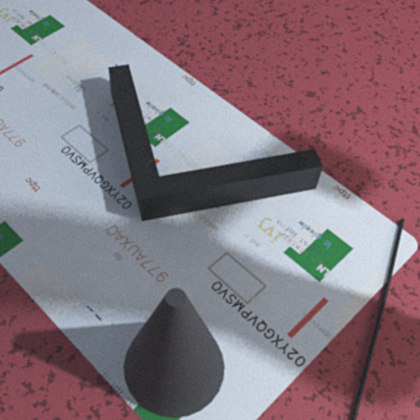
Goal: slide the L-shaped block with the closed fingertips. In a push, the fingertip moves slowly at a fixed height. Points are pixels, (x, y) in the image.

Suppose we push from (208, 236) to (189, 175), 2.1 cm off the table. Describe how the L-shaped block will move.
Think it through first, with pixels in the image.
In the image, it goes mostly up.
The center of mass is at (182, 158). Projected to the push's height, it's at (182, 153).
The push's line passes through the center of mass.
Pushing up, through the center of mass, slides it with almost no turn.
Answer: It slides along with almost no turn.
